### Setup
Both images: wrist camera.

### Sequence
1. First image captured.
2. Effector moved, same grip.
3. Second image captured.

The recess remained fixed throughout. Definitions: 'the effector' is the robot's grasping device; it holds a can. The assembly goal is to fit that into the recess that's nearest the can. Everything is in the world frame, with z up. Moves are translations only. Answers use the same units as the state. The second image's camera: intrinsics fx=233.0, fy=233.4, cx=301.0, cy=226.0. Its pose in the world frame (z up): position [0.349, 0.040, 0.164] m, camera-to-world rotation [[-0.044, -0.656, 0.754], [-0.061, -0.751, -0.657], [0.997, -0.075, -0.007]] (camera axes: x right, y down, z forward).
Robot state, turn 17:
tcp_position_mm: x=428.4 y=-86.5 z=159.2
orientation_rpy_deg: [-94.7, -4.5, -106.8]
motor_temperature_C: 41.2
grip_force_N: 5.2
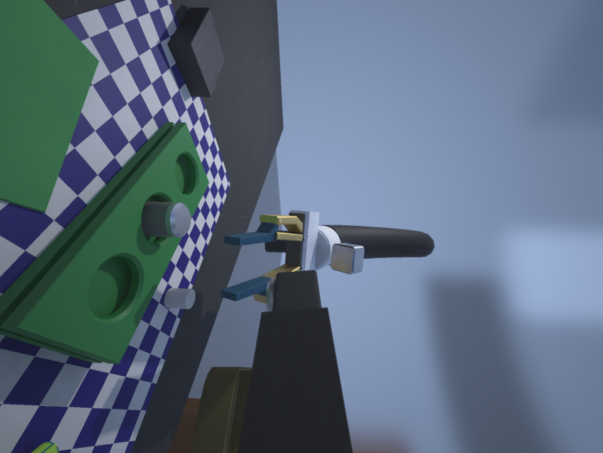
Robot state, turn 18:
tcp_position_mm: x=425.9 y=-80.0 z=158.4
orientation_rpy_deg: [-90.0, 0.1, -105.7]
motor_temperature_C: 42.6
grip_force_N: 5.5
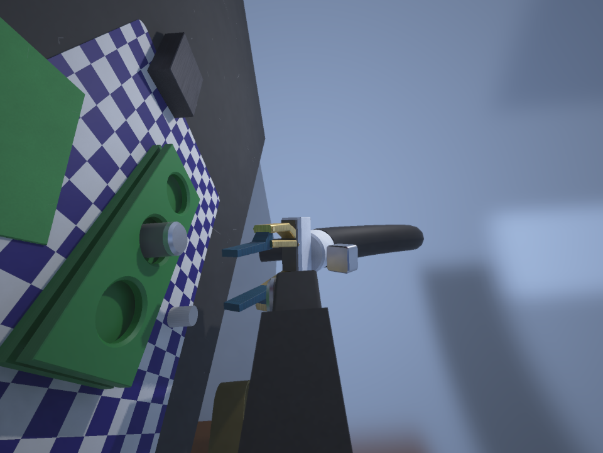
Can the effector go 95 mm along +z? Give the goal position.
x=425.9 y=-80.0 z=253.4
